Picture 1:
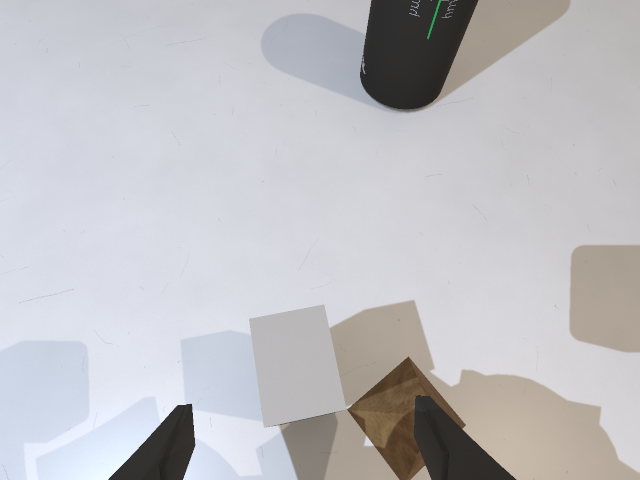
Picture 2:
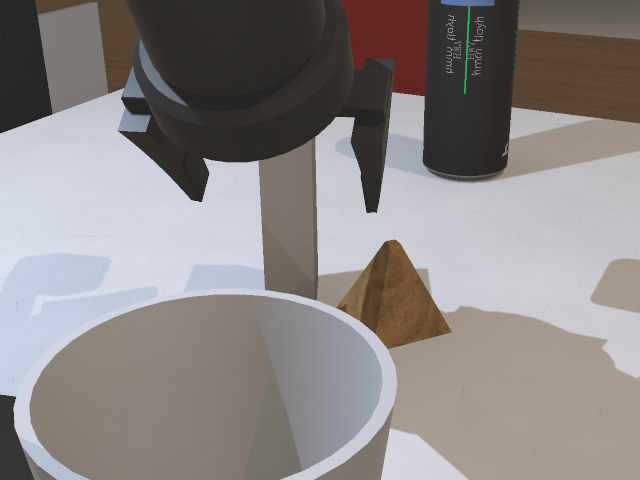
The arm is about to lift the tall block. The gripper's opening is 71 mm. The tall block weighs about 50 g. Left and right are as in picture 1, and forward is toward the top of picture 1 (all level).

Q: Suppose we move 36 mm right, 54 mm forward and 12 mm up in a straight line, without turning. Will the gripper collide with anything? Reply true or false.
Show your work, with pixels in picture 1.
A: Path of the gripper's tip: [305, 419] to [410, 251]
Height above the table: 58 mm to 70 mm
After 35 mm, a finger hits the tall block at [257, 332].
Answer: true
